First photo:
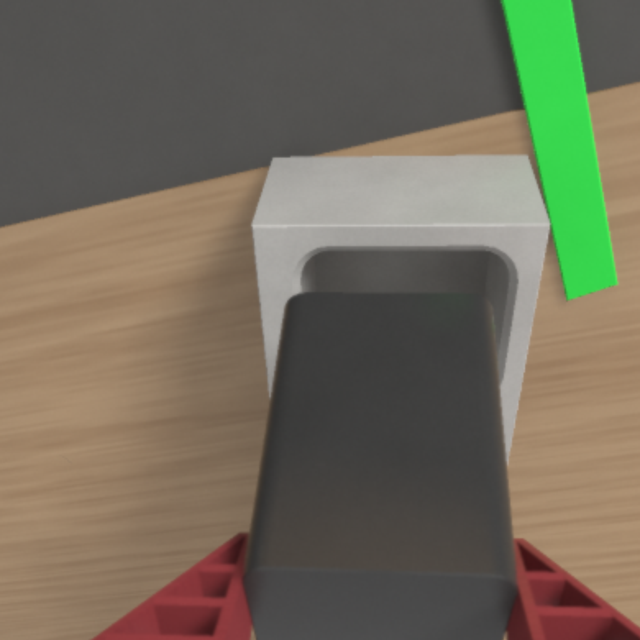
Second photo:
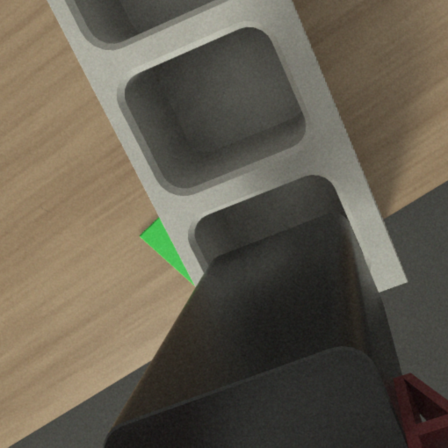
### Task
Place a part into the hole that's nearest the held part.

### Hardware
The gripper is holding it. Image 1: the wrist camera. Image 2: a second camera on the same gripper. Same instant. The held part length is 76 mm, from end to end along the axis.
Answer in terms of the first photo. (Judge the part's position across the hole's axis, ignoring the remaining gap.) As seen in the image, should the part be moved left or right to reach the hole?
Right
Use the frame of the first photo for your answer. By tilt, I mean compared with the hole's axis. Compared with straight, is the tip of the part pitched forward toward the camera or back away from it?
The tip is pitched forward toward the camera.
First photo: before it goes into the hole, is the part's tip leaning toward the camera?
yes
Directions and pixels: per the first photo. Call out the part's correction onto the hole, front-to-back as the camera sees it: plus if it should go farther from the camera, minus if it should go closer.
+4.7 mm
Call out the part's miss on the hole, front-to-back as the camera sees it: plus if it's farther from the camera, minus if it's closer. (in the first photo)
-4.7 mm
